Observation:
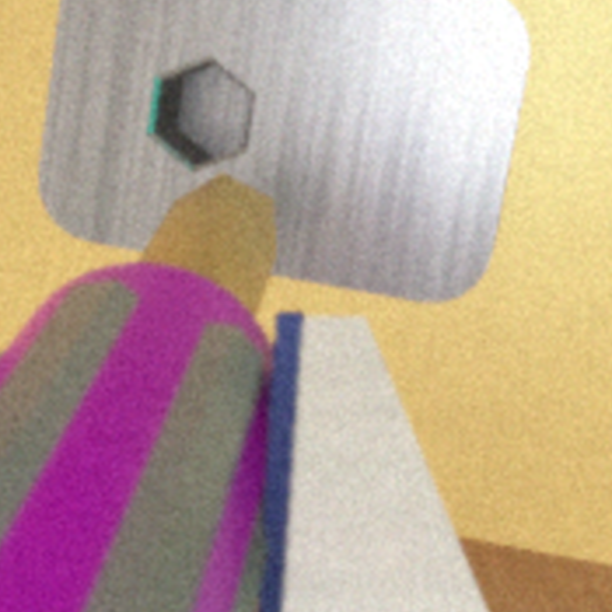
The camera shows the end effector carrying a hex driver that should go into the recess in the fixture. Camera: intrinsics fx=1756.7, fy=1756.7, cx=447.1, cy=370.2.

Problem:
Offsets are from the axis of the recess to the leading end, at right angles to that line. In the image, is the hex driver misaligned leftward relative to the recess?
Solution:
No
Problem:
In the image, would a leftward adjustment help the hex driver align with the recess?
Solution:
Yes
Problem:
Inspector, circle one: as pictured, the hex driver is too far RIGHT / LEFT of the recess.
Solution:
Right
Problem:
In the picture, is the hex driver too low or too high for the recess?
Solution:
It's too low in the picture.
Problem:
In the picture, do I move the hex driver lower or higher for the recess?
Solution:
Move it higher in the picture.
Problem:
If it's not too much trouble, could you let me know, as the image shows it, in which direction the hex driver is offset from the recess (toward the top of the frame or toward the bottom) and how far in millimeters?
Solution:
Toward the bottom of the frame, 8.7 mm
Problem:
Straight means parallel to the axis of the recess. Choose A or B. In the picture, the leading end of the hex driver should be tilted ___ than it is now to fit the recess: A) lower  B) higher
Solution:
A
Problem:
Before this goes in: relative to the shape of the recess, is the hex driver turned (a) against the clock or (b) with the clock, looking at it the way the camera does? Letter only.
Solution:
a
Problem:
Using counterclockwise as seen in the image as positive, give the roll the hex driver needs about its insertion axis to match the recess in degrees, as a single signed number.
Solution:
-10
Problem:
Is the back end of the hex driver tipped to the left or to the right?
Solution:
right
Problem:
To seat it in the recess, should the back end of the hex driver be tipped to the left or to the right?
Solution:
left
